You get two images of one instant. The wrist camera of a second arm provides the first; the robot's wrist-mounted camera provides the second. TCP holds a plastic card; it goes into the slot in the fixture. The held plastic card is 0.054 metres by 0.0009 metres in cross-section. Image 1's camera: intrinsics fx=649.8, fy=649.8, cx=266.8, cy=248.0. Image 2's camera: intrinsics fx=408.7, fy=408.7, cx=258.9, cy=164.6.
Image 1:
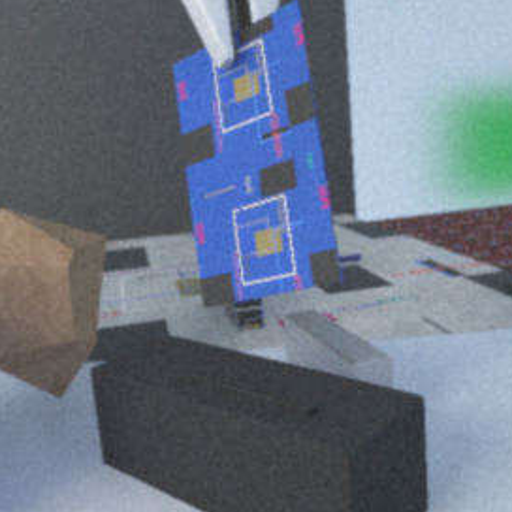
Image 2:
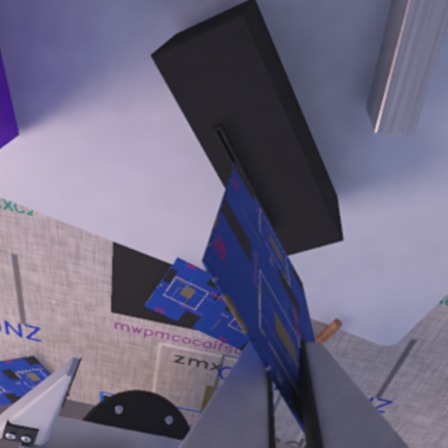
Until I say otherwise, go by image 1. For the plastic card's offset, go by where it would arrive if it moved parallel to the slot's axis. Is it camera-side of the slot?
No.
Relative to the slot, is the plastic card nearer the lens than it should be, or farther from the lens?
Farther
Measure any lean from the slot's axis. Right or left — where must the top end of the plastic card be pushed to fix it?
It must be pushed to the right.
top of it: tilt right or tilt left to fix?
right
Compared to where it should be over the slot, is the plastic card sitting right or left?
right
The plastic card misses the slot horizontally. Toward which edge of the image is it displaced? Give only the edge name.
right
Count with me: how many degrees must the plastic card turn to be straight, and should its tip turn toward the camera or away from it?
19.4 degrees, away from the camera.
